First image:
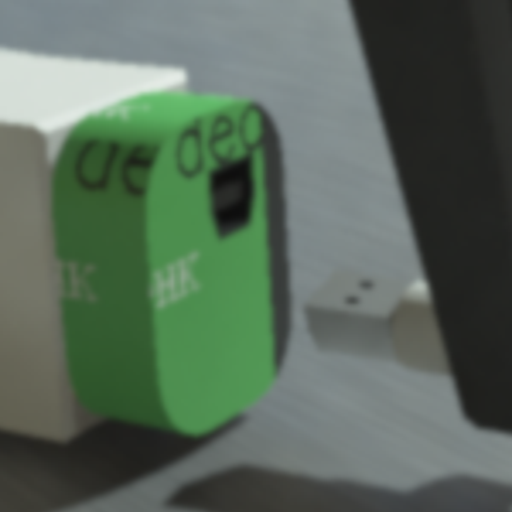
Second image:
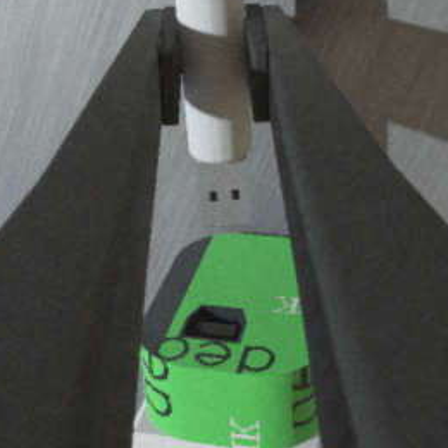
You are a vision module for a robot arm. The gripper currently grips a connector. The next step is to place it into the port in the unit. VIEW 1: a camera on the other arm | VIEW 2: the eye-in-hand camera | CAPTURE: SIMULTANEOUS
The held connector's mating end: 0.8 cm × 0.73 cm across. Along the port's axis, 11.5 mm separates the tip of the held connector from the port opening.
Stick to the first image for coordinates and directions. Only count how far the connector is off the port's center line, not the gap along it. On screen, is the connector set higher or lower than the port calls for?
lower
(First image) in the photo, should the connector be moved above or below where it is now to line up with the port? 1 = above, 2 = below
1
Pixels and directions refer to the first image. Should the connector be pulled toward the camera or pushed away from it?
pulled
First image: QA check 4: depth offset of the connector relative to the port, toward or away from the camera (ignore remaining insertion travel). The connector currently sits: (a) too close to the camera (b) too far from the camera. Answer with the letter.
b
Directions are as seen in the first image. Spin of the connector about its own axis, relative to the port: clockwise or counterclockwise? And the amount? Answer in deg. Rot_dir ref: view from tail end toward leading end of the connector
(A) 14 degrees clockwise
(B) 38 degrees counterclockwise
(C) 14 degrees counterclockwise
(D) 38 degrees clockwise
C
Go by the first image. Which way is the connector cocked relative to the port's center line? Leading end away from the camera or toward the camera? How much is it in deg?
1 degree toward
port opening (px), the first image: (232, 196)
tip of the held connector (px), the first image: (323, 312)
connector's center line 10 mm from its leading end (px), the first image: (396, 323)
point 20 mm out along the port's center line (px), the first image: (376, 215)
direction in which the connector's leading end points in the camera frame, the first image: [-0.86, -0.16, 0.49]
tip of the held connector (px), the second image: (226, 216)
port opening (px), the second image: (215, 323)
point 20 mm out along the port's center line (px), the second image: (208, 210)
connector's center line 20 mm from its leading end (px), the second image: (217, 103)
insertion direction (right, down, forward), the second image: [0.05, 0.93, 0.37]
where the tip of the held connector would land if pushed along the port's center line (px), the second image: (229, 276)
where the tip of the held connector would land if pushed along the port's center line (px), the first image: (243, 299)
